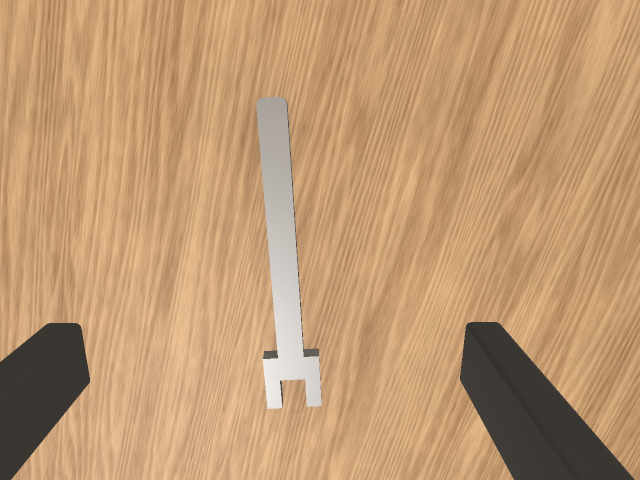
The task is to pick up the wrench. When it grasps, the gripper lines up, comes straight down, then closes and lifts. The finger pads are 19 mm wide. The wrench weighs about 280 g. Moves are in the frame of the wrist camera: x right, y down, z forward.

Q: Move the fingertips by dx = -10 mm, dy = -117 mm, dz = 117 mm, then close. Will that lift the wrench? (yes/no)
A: no
